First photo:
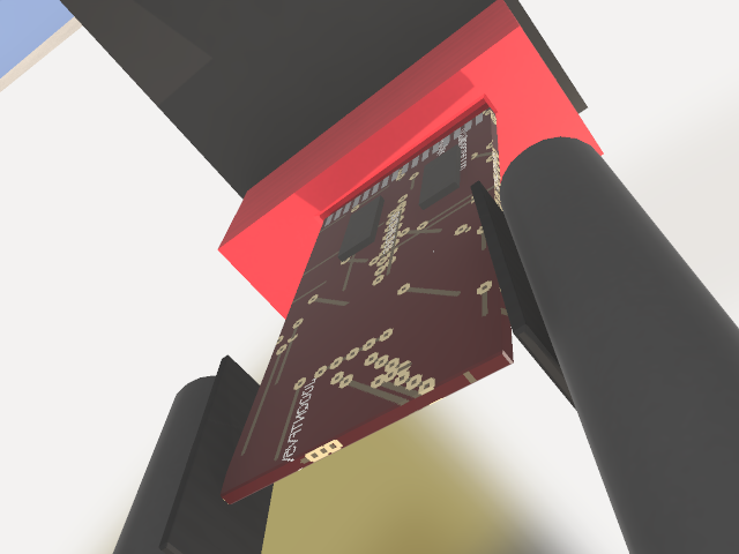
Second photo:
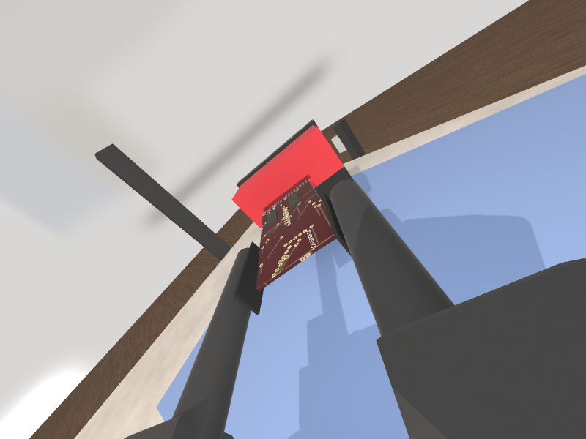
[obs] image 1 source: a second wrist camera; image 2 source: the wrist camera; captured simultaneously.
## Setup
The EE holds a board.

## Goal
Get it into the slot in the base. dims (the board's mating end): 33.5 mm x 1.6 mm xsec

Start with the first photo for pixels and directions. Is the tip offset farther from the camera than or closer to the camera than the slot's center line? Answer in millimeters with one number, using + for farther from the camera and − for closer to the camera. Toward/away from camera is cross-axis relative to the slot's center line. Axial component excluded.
-0.8

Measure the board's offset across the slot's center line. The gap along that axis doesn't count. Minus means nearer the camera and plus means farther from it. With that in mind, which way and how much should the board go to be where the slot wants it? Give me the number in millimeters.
+0.8 mm

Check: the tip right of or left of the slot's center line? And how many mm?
Right, 0.7 mm

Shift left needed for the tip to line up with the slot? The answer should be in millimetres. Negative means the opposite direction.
0.7

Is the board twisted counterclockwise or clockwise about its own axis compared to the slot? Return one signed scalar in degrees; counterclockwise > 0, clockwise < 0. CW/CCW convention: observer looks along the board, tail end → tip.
0

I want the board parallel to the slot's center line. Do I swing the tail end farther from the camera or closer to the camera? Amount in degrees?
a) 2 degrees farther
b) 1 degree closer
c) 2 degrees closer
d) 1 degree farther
c

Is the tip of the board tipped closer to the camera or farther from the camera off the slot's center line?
Closer

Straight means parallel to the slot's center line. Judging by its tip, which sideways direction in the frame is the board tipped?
Right
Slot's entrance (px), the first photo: [401, 166]
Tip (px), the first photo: [405, 169]
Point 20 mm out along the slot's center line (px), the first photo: [398, 217]
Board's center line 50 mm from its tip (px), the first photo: [366, 359]
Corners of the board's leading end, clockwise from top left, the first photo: [324, 218], [490, 106], [495, 114], [330, 225]
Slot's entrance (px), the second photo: [286, 194]
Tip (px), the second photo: [285, 197]
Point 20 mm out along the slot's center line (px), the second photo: [286, 208]
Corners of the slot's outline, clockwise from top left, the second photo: [263, 209], [308, 175], [310, 178], [266, 212]
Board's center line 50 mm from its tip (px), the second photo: [293, 243]
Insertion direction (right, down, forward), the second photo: [-0.03, -0.46, 0.89]
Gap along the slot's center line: 3.4 mm
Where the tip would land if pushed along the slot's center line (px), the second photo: [285, 195]
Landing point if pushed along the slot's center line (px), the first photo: [405, 162]
